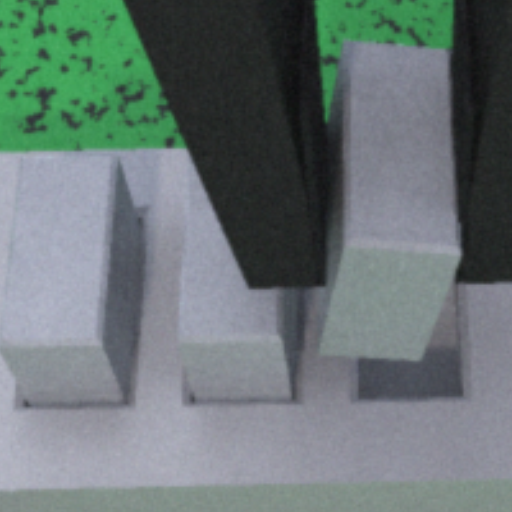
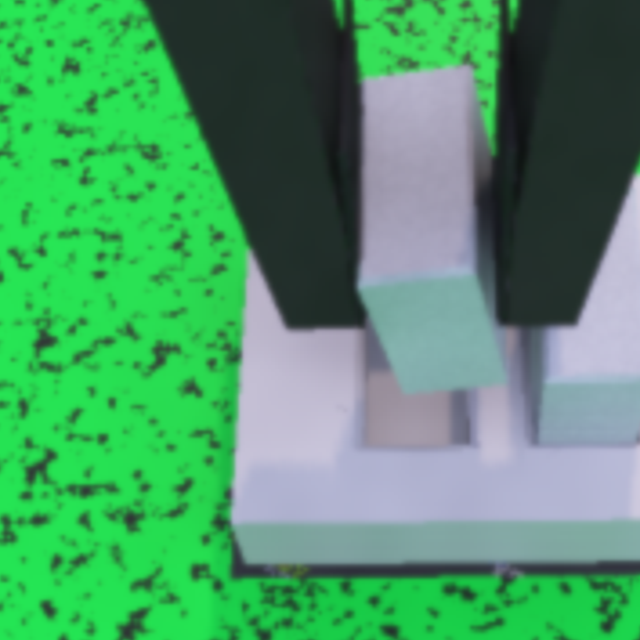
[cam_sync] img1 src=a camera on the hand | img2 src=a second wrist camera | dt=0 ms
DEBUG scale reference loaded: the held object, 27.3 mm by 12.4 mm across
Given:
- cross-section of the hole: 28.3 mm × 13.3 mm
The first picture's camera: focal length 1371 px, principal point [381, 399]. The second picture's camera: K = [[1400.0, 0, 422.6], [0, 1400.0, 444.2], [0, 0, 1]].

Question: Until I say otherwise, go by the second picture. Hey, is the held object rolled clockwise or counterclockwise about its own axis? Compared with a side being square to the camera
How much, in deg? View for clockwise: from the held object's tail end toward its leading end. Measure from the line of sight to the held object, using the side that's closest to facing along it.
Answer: 14 deg clockwise
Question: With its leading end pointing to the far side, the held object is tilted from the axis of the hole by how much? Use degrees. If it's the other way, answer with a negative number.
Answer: 0
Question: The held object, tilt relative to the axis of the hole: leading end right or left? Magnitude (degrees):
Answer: 10 deg right
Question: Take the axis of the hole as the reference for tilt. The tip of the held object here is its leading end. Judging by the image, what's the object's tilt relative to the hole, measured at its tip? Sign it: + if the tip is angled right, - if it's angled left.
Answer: 10°
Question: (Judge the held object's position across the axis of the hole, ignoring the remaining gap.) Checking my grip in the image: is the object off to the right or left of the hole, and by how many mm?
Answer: Right, 5.0 mm
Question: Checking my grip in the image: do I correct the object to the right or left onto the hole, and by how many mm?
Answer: Left, 5.0 mm
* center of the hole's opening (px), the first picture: [407, 297]
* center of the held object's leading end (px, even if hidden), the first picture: [367, 262]
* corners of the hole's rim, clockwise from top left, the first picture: [355, 207], [454, 205], [463, 393], [357, 395]
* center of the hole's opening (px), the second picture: [415, 343]
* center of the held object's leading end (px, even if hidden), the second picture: [454, 293]
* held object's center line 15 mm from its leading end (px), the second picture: [432, 222]
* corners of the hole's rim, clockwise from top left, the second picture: [365, 251], [465, 250], [469, 441], [361, 442]
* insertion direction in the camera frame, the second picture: [0.02, 0.45, 0.90]
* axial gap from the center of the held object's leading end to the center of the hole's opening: 10.2 mm
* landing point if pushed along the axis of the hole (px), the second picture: [454, 336]
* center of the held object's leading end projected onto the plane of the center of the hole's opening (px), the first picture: [369, 304]
